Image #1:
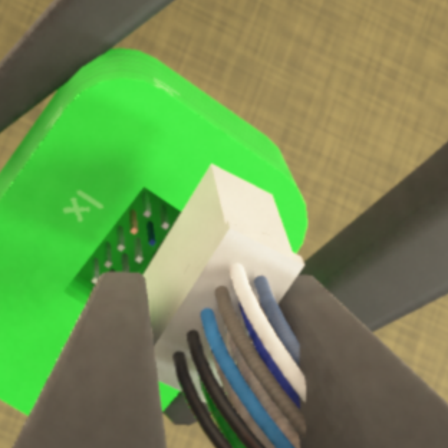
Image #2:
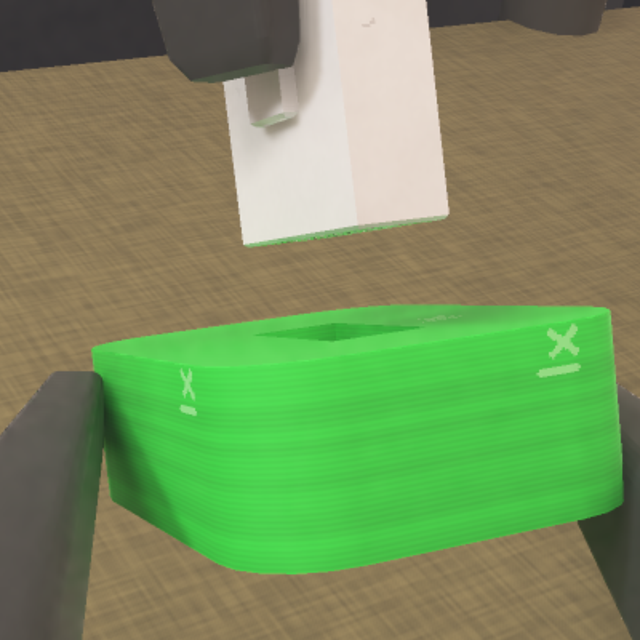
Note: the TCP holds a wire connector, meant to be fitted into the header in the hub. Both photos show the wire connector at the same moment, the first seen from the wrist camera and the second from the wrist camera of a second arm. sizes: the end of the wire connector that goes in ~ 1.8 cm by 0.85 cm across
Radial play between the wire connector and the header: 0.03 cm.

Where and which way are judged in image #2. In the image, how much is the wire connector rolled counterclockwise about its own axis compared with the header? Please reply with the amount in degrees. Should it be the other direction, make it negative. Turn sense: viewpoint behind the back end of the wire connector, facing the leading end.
7

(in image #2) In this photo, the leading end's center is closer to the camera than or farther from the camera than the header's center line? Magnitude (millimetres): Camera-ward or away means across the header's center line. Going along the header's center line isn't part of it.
Closer, 10.8 mm

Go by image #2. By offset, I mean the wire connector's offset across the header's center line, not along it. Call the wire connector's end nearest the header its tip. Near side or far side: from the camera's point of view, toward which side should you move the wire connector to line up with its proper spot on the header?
Far side

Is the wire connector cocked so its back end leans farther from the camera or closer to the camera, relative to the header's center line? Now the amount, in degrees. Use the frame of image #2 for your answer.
Farther, 1°

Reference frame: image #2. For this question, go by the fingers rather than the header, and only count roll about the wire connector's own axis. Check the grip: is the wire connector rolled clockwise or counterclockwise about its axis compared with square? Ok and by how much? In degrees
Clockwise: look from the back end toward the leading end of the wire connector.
Clockwise, 27°

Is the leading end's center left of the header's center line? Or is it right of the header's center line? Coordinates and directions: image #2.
Right
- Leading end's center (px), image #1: (203, 238)
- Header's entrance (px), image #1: (130, 258)
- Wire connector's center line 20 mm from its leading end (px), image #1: (218, 315)
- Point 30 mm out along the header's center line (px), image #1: (139, 370)
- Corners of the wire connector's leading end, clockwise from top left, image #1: (211, 163), (271, 193), (197, 309), (138, 281)
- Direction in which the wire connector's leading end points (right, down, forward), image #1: [0.02, -0.45, 0.90]
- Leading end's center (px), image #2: (340, 234)
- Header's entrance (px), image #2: (333, 331)
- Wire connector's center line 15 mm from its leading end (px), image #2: (318, 50)
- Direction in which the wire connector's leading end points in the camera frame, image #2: [0.13, 0.99, 0.08]
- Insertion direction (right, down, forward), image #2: [0.12, 0.99, 0.11]
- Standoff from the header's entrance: 8.8 mm
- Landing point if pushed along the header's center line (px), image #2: (351, 339)
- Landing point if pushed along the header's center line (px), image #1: (197, 212)

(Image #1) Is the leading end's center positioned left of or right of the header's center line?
Right
